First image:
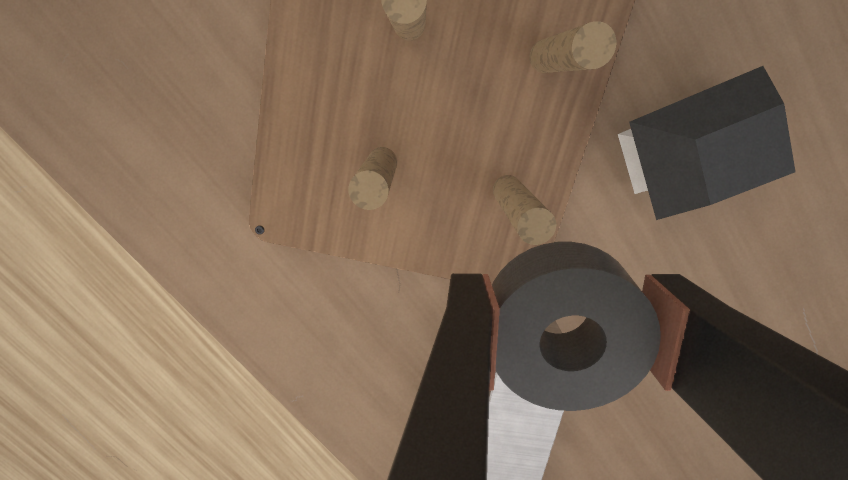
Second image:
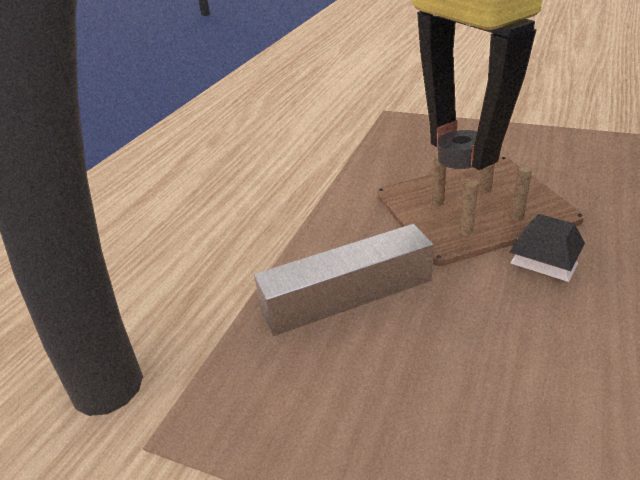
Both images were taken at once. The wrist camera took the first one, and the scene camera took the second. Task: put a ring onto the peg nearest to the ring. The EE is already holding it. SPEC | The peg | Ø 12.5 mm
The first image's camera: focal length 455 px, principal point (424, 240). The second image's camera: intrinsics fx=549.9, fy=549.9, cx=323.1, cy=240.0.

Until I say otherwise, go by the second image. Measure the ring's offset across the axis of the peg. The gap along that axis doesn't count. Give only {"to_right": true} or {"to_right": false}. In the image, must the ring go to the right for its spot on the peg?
{"to_right": true}
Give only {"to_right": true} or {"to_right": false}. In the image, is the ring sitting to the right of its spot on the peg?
{"to_right": false}
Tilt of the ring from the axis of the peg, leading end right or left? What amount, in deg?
Right, 5°
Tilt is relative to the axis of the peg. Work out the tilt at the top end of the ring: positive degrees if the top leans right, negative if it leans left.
-5°
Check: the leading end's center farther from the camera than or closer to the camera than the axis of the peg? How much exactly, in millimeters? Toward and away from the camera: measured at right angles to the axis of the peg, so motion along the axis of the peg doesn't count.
Closer, 10.4 mm
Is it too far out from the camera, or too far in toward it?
Too far in toward the camera, 10.4 mm.
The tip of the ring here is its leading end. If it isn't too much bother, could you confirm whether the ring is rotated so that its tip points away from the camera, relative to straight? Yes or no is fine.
No
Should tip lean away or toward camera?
away
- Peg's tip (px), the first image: (536, 226)
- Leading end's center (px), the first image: (559, 308)
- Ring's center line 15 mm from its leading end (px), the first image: (571, 339)
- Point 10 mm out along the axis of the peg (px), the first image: (544, 236)
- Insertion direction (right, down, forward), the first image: [0.00, -0.33, 0.94]
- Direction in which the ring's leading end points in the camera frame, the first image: [0.09, -0.35, 0.93]
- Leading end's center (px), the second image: (462, 158)
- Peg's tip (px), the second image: (471, 182)
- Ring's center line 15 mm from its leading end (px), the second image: (461, 141)
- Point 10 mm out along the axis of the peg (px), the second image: (472, 172)
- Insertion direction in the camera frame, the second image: [0.08, 0.79, 0.60]
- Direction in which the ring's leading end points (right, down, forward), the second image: [0.15, 0.82, 0.55]
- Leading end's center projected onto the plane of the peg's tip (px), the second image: (459, 188)
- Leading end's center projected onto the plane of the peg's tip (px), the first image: (534, 267)
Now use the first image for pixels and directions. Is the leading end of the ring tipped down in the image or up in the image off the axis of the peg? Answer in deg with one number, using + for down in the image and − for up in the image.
-2
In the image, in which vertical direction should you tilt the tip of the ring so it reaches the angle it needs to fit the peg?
Down
